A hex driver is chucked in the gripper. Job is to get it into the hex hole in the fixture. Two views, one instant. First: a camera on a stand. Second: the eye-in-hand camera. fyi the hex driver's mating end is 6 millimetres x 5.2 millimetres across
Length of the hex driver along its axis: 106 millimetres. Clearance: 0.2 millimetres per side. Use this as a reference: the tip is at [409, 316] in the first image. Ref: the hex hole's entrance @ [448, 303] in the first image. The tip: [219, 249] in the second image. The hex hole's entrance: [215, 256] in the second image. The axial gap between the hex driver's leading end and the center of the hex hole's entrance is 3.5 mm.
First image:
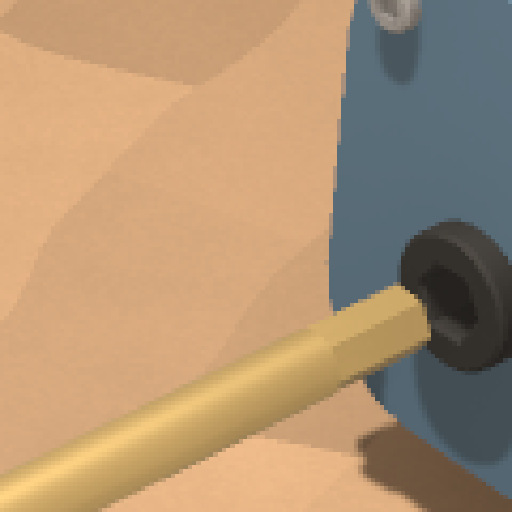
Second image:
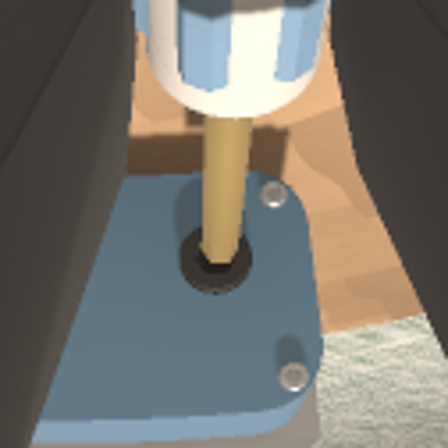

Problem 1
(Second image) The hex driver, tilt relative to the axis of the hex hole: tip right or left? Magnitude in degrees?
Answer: 1° left
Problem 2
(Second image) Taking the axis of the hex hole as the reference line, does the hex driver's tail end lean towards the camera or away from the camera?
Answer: away
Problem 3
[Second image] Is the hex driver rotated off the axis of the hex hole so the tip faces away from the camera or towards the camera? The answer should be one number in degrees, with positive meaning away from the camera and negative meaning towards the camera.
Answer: -3
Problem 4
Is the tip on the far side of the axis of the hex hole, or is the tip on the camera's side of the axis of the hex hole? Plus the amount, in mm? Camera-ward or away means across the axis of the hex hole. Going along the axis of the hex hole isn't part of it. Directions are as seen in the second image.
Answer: 0.2 mm to the far side
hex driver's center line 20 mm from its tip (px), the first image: [219, 410]
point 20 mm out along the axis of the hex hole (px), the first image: [263, 391]
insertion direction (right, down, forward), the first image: [0.81, -0.38, 0.45]
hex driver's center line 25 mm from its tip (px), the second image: [223, 193]
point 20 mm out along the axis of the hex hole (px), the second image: [215, 219]
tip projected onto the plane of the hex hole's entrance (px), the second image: [219, 255]
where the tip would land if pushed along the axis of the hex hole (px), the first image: [441, 301]
